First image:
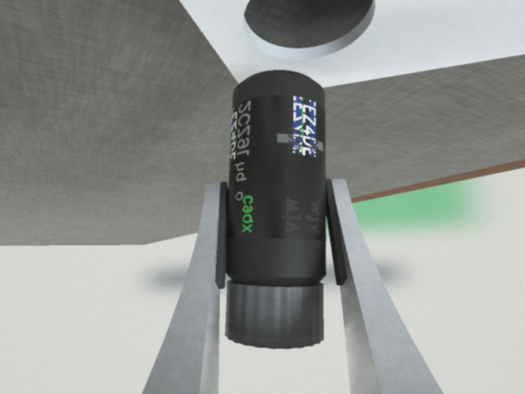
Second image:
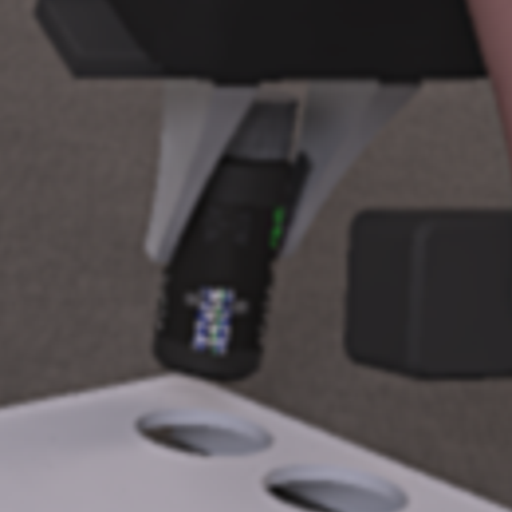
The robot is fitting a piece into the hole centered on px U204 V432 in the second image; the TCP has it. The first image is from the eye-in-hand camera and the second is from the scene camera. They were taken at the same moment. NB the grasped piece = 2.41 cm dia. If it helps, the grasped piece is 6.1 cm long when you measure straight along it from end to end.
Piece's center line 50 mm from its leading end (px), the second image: [238, 142]
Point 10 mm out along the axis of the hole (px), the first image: [310, 61]
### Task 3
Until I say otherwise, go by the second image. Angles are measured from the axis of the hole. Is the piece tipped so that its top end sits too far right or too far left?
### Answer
right
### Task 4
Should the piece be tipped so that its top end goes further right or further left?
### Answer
left
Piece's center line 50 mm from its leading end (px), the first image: [275, 285]
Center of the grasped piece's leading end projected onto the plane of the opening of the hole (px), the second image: [199, 408]
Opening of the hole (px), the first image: [307, 21]
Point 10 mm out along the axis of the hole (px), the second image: [209, 387]
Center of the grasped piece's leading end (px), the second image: [204, 368]
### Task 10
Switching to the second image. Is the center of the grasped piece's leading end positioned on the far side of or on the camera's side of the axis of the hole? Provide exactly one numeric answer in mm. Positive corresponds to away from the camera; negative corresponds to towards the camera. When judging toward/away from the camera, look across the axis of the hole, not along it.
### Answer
+15.0
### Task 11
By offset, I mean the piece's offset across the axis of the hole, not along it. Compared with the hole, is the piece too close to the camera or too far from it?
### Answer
Too far
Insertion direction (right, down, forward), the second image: [-0.08, 0.96, 0.27]
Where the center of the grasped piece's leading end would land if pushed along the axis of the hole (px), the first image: [277, 58]
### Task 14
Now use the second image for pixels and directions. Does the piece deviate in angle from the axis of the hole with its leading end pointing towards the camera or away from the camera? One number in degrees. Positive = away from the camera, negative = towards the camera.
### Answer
-2
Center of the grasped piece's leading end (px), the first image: [278, 90]
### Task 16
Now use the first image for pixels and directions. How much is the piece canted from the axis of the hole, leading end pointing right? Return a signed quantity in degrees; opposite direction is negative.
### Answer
+3
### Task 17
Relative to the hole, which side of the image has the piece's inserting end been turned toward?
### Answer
Right
